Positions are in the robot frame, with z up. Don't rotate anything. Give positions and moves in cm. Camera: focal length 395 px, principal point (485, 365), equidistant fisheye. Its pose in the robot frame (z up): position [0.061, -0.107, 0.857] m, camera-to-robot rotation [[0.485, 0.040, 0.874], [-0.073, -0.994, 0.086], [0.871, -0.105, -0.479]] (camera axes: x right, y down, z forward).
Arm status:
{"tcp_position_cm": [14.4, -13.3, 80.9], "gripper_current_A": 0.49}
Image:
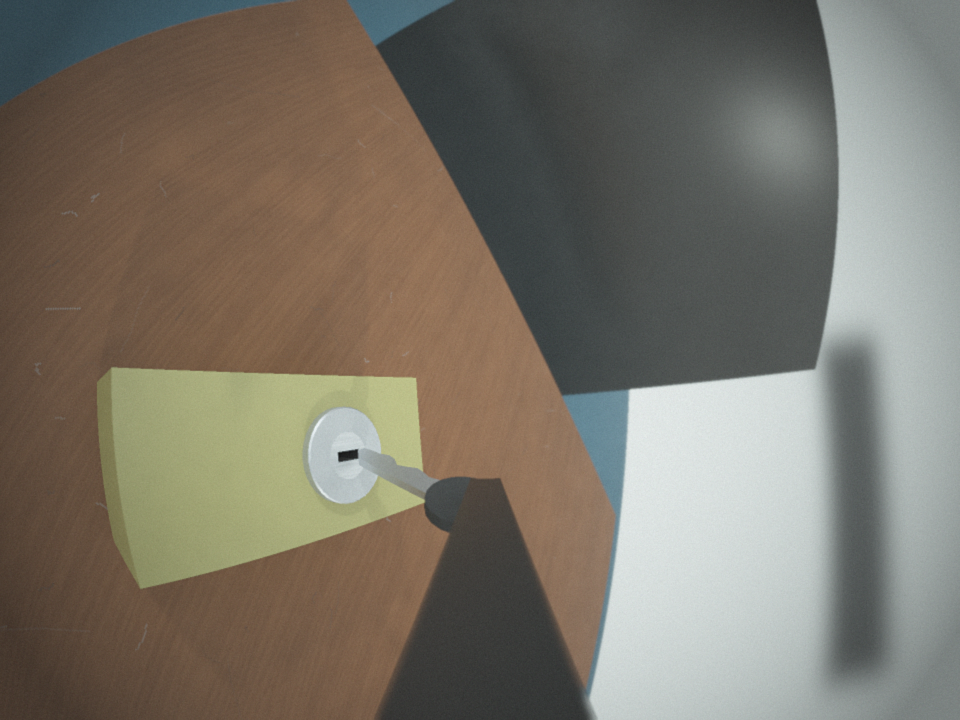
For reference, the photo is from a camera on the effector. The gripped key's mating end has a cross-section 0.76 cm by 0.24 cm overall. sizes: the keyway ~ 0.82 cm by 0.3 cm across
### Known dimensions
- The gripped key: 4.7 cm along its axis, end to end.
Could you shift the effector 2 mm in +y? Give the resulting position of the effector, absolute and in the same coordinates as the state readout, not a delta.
[14.4, -13.1, 80.9]
